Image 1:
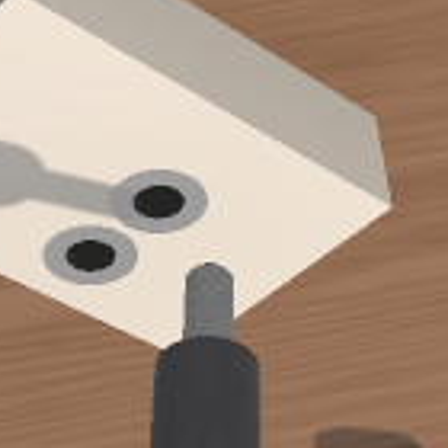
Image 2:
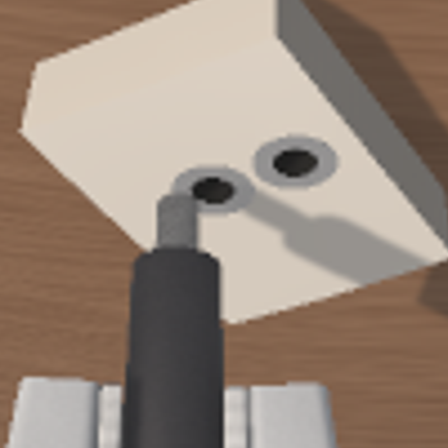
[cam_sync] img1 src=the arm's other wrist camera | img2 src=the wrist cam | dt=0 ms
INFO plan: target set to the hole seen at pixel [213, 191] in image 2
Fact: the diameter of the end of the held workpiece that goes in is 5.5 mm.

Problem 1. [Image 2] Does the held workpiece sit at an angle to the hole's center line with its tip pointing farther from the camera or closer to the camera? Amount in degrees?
closer, 2°
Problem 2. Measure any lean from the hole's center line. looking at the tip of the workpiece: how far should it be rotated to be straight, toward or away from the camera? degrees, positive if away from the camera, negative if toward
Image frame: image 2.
+2°
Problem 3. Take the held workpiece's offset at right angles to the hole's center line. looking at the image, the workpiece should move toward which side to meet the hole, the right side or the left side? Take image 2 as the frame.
the right side
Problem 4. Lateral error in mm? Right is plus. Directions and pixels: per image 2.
-4 mm
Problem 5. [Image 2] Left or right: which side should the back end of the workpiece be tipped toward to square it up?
Left
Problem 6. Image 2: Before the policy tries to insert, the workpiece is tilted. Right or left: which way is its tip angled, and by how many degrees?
Left, 2 degrees
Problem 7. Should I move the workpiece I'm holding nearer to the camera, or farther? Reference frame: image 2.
I should move it farther.
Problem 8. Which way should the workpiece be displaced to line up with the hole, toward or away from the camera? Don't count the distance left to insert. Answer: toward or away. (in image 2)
away
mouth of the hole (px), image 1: (158,202)
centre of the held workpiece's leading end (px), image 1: (209,273)
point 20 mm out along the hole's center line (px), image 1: (157,373)
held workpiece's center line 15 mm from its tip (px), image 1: (206,406)
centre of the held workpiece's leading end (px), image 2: (178,200)
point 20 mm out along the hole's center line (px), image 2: (206,310)
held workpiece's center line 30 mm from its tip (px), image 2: (173,403)
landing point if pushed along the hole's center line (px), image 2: (181,163)
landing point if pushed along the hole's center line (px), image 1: (208,223)
